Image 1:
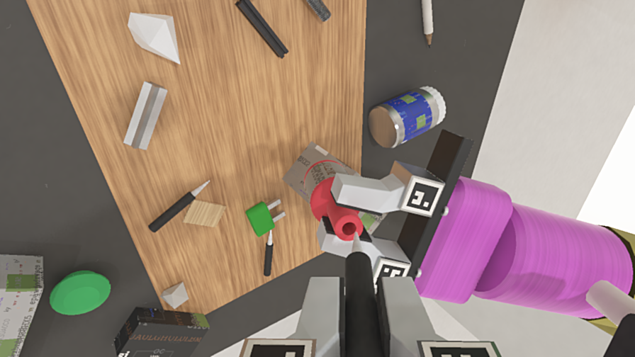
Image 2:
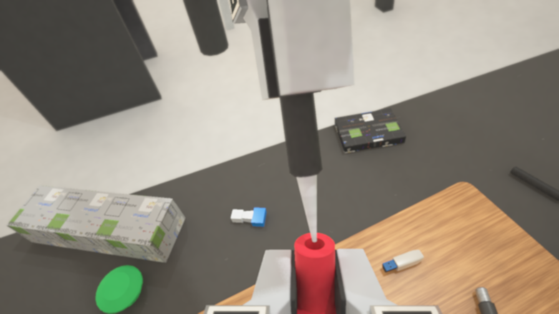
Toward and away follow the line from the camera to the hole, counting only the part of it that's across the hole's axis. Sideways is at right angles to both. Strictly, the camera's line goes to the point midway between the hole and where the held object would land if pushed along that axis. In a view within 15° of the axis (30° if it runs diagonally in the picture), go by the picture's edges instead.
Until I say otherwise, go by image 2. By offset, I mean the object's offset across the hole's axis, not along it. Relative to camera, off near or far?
Near
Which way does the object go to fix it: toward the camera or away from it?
Away from the camera, 2.6 mm.
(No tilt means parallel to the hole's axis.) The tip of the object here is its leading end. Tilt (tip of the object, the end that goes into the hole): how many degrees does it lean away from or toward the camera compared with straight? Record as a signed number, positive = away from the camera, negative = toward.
-11°
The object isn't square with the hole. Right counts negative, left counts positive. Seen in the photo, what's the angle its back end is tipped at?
6°
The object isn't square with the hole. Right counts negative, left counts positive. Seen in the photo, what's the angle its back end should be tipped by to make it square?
-6°
